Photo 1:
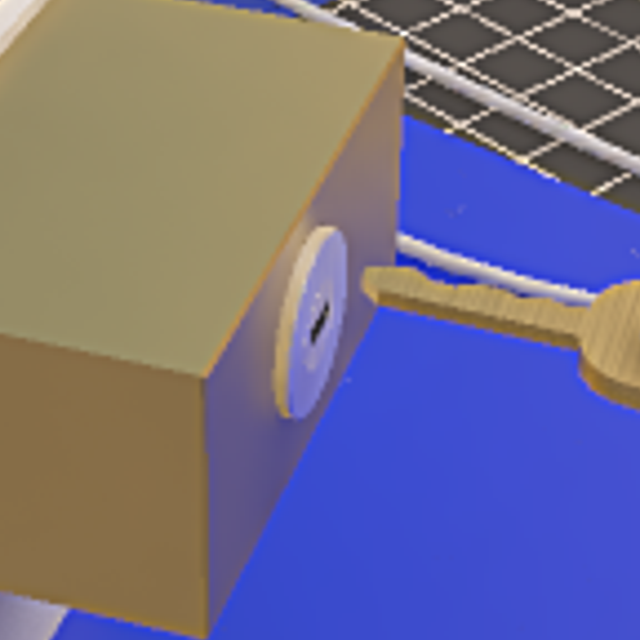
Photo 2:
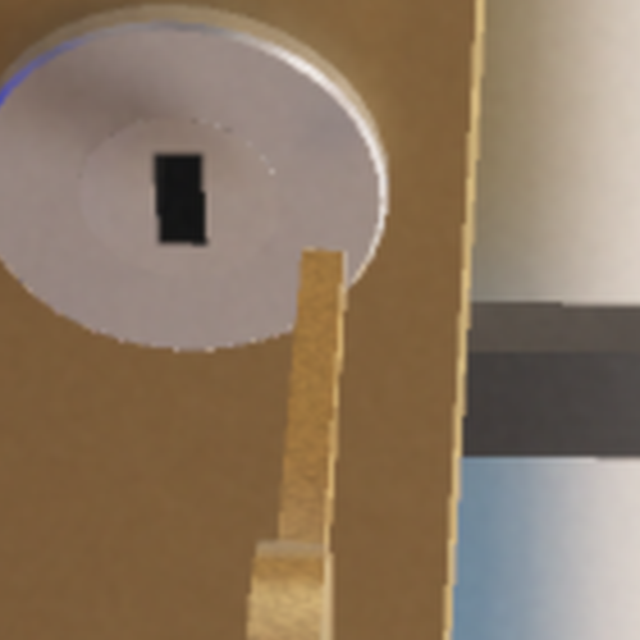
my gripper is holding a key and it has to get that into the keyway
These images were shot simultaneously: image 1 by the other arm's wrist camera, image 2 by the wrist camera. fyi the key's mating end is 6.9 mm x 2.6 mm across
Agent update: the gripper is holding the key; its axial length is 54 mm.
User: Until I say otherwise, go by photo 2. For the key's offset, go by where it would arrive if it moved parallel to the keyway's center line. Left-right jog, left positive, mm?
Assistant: 9.4 mm

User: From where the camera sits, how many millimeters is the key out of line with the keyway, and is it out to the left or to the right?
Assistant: 9.4 mm, to the right

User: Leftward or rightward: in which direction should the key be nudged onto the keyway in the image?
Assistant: Leftward

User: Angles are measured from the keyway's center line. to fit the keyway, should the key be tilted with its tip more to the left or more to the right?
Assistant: left

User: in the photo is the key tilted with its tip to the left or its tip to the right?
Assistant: right
